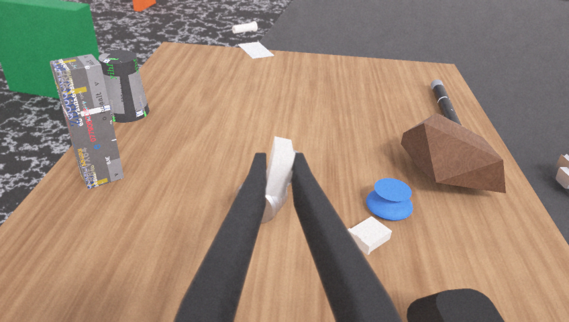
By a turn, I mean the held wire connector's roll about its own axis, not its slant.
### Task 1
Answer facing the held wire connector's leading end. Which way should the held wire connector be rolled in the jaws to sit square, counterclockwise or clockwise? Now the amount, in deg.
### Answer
clockwise, 12°
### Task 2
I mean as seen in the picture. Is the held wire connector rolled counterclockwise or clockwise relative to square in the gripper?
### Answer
clockwise
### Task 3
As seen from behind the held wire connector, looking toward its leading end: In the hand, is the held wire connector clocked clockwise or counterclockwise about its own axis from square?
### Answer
clockwise
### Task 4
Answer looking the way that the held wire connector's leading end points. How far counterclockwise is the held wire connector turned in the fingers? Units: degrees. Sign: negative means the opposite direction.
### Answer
-12
